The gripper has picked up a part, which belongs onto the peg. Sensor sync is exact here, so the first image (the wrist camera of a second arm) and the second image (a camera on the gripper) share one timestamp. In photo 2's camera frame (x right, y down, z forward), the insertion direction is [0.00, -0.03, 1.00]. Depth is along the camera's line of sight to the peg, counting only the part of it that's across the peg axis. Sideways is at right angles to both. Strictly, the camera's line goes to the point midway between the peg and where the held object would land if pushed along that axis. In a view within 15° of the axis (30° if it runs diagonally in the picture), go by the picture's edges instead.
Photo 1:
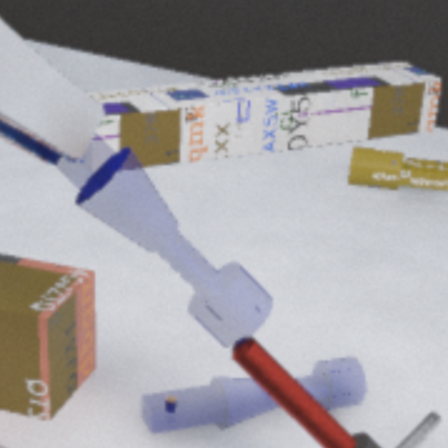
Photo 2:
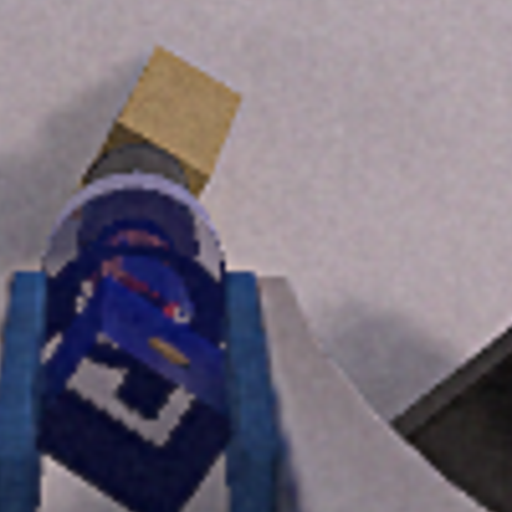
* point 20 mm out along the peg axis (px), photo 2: (138, 353)
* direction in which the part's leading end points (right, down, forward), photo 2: [0.00, -0.03, 1.00]
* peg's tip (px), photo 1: (238, 344)
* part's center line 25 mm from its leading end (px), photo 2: (133, 304)
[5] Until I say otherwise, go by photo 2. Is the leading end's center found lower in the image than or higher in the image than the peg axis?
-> higher
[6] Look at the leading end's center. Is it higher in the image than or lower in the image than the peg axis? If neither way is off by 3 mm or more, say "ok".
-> higher
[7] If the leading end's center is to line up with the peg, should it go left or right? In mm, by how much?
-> 0.4 mm right
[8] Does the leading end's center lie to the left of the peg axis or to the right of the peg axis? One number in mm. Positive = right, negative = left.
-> -0.4
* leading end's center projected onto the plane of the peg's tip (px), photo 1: (252, 326)
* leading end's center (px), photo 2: (133, 259)
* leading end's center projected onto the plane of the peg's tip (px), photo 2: (133, 256)
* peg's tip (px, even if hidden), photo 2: (138, 313)
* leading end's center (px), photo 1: (247, 322)
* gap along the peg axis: 1.7 mm
